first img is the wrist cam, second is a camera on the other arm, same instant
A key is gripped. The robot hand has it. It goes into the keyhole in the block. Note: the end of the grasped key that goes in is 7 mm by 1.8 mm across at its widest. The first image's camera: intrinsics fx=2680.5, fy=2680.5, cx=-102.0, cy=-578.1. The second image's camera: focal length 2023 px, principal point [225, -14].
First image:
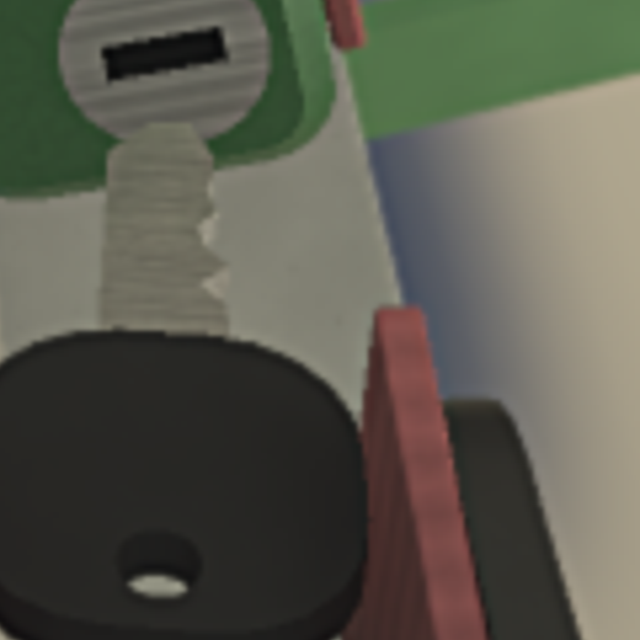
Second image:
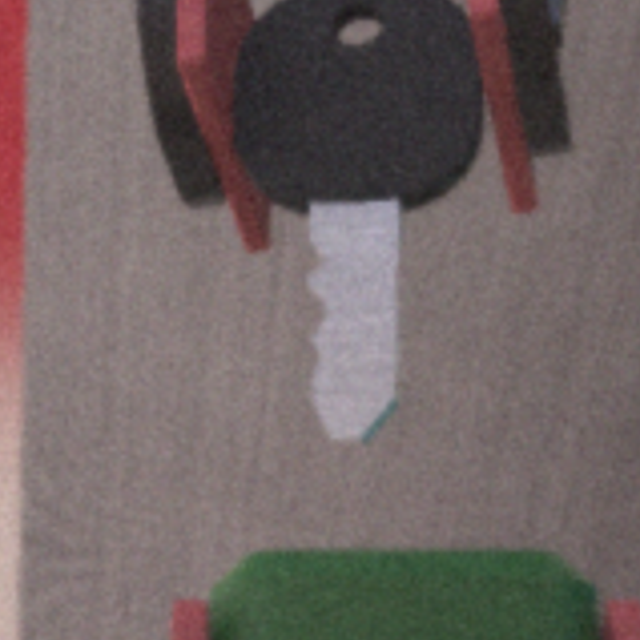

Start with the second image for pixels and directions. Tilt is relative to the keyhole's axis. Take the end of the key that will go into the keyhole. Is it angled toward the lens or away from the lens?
Toward the lens
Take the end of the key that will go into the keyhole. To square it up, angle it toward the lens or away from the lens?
Away from the lens
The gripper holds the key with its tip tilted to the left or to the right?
The tip is tilted to the left.
